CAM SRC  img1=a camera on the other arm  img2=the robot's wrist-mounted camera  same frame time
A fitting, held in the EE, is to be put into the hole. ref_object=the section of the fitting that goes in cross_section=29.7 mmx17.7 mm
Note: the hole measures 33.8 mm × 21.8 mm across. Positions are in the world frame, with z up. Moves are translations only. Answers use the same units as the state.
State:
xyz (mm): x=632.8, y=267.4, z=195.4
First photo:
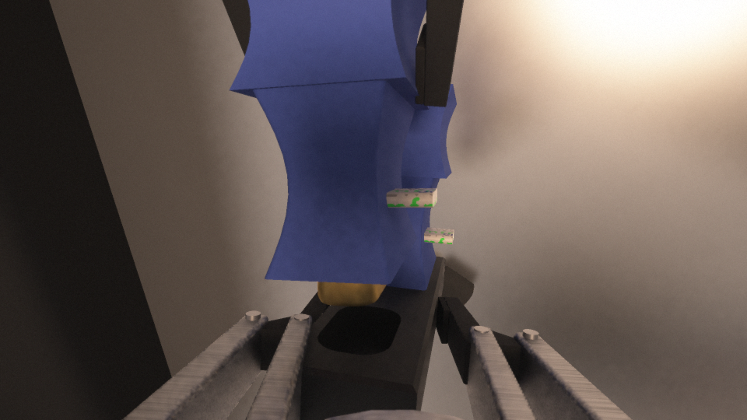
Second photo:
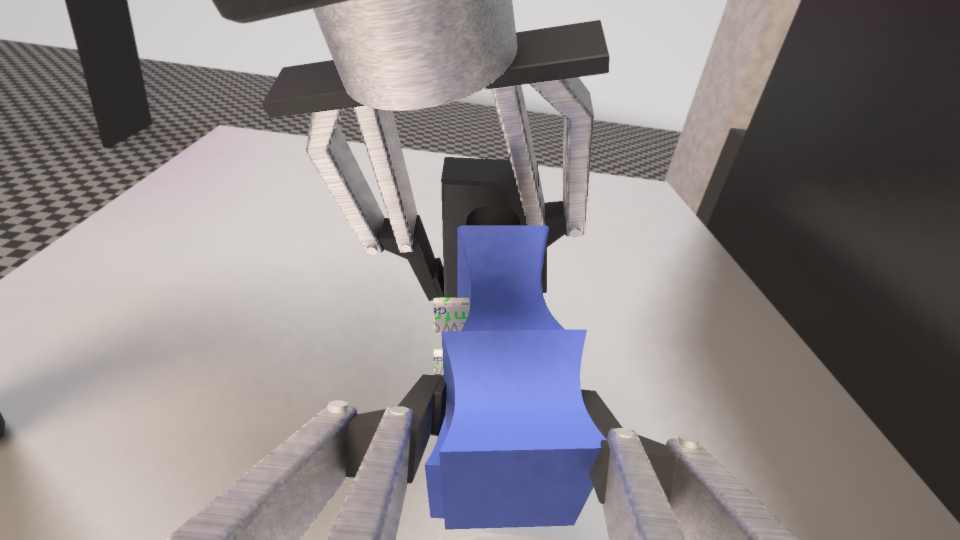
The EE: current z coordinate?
195.4

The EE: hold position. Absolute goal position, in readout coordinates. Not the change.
x=632.8, y=267.4, z=195.4
